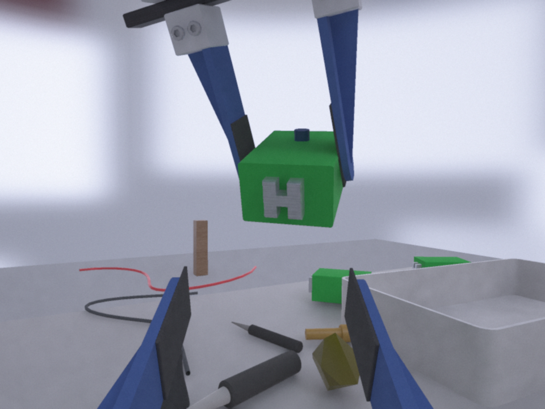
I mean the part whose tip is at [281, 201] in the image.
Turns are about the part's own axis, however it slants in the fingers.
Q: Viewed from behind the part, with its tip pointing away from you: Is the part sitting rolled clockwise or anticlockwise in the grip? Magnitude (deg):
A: anticlockwise, 10°
